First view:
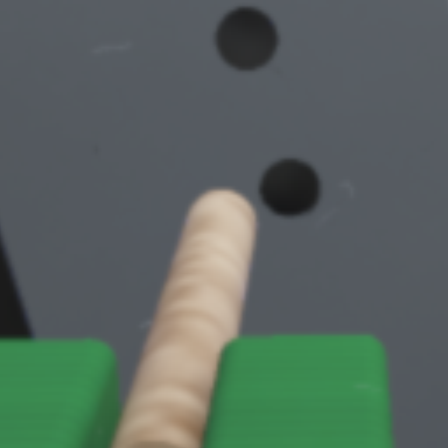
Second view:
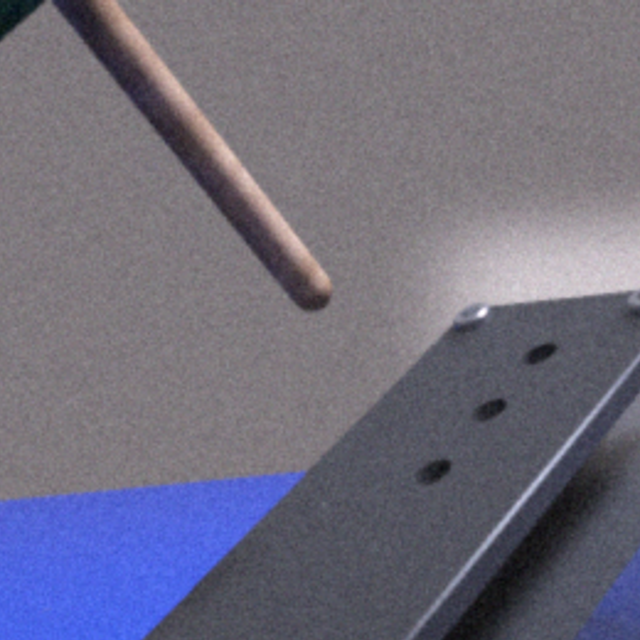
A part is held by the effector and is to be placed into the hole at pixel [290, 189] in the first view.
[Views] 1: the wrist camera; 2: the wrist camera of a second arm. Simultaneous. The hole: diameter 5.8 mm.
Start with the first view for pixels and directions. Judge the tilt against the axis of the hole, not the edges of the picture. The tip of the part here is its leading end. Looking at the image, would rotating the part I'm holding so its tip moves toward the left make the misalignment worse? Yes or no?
No
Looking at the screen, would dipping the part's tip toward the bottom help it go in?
Yes
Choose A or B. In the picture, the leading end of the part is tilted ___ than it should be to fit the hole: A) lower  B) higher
B
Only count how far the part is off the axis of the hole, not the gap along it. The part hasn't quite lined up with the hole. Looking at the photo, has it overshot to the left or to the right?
It has overshot to the left.
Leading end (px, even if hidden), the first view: (223, 217)
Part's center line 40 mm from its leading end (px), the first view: (180, 387)
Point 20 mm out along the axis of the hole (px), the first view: (297, 207)
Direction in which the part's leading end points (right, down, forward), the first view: [0.00, -0.33, 0.94]
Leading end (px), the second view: (323, 306)
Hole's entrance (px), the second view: (433, 472)
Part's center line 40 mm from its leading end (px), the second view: (101, 23)
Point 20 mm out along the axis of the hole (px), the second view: (368, 351)
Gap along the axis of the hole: 26.3 mm
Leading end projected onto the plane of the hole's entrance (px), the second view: (410, 464)
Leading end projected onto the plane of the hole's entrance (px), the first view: (225, 191)
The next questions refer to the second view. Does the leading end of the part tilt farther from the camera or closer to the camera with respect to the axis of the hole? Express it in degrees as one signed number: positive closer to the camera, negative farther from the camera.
0
